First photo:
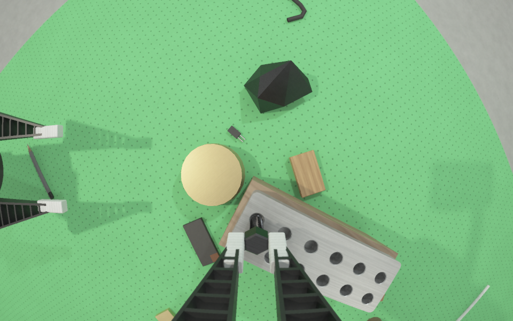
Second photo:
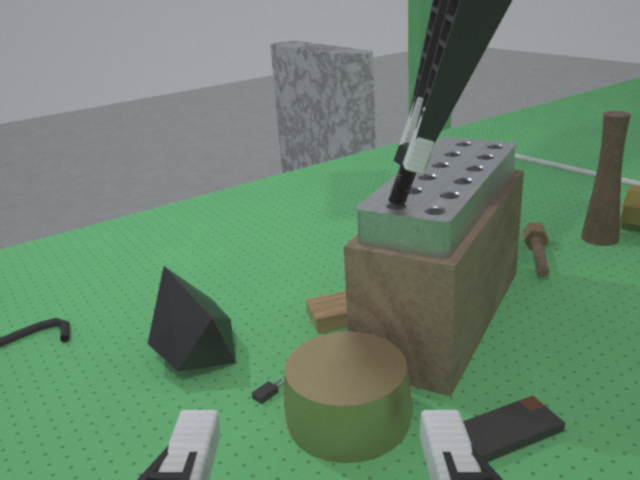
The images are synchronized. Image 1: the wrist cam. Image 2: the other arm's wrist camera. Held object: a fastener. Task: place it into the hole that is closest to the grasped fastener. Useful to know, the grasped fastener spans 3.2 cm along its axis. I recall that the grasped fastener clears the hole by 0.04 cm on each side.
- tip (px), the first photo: (256, 220)
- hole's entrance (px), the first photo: (256, 220)
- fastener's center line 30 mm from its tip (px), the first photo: (256, 243)
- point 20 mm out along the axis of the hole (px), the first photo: (256, 226)
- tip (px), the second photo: (396, 202)
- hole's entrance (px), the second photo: (396, 205)
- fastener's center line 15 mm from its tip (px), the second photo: (405, 177)
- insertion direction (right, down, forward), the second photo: [0.06, 0.91, 0.42]
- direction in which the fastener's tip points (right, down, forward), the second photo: [-0.26, 0.87, 0.41]
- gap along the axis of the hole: 0.002 m
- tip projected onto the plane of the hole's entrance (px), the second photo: (396, 205)
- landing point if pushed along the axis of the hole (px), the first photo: (256, 220)

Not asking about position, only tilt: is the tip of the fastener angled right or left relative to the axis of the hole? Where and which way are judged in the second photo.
left
